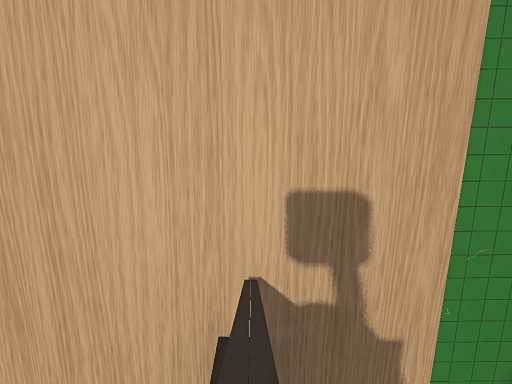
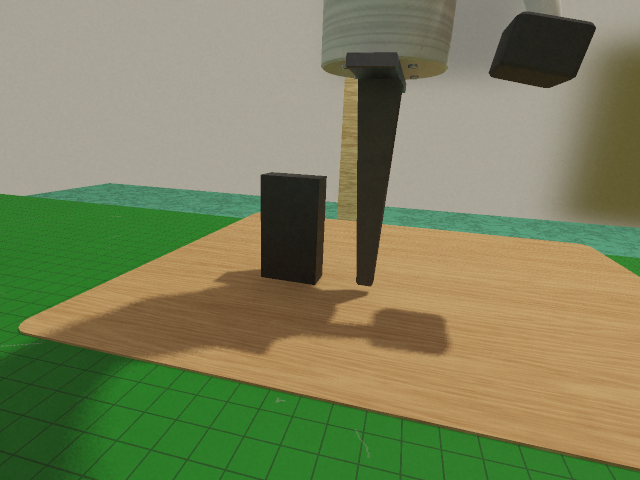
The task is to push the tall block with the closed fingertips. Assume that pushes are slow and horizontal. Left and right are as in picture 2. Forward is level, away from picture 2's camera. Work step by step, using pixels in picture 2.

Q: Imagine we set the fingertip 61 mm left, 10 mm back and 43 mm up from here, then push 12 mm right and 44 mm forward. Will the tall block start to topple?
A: Center of mass: [293, 227]
Path: [270, 220] to [295, 207]
The push is 48 mm up, and the edge of the base is 9 mm past the center of mass.
Tipping takes table friction over about 0.2, and most tables have more.
Answer: Yes
